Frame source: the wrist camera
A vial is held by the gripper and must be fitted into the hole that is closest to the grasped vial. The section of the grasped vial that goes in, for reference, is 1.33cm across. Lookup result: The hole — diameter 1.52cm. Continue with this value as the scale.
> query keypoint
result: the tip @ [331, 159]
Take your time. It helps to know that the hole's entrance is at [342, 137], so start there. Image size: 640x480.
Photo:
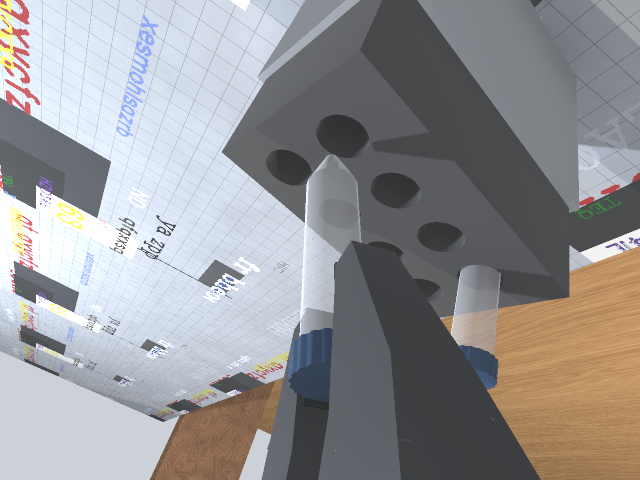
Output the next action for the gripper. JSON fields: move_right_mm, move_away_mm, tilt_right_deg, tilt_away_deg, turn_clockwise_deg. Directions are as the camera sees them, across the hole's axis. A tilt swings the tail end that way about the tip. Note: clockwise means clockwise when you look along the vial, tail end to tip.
{"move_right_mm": 0.4, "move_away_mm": -4.1, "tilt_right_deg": -14, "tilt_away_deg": 11, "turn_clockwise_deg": 0}
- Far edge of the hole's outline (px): [335, 155]
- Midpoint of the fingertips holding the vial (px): [339, 291]
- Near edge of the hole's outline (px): [350, 117]
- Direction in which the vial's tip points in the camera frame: [0.01, -0.74, 0.68]
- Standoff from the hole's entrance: 5 mm
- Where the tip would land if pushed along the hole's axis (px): [336, 146]
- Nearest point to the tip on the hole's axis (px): [337, 149]
